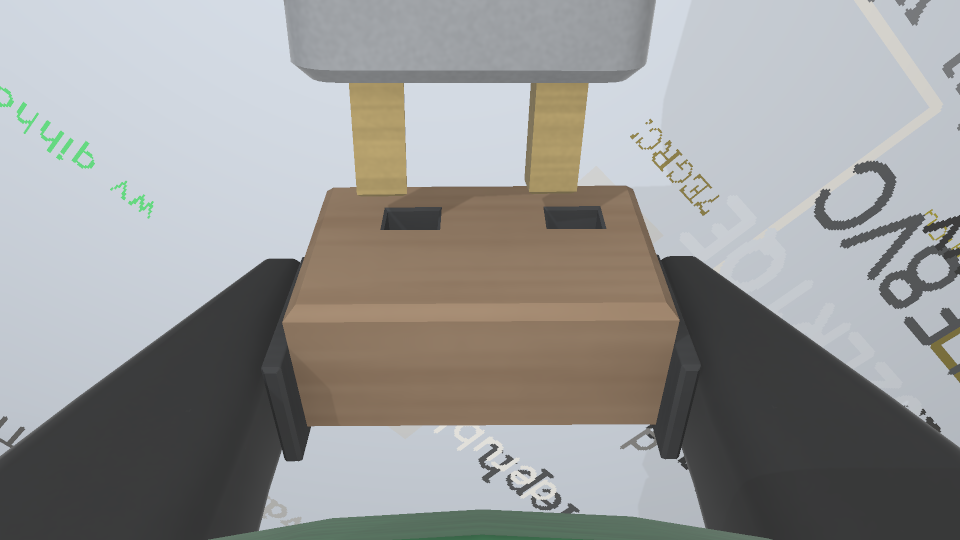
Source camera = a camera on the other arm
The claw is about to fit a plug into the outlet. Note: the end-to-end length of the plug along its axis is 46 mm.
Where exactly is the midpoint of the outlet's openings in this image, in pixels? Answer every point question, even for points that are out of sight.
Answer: (492, 217)
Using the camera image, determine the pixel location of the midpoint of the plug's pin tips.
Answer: (467, 190)
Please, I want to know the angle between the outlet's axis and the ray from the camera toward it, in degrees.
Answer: 57.0
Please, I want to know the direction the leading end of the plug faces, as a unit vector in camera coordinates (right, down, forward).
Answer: [-0.03, 0.85, 0.52]
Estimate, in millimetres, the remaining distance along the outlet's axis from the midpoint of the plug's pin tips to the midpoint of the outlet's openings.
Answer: 4.5 mm
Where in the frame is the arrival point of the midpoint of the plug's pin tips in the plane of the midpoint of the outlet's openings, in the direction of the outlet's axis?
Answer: (467, 219)
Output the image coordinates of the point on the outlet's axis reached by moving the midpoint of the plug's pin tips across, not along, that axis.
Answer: (493, 188)
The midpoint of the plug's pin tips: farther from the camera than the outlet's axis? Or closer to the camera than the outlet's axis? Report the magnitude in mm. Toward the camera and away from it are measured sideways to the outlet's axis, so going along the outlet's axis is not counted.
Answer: 0.3 mm closer
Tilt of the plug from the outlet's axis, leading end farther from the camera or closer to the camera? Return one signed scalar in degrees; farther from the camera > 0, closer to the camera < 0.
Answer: -6.0
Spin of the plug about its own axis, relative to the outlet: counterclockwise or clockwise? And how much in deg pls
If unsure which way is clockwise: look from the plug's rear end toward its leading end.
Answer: 5.2 degrees counterclockwise
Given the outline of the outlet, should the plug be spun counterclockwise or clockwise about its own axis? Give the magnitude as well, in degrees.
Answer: 5.2 degrees clockwise
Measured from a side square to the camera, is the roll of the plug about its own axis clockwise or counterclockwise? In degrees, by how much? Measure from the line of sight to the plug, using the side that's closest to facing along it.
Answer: 5.0 degrees counterclockwise
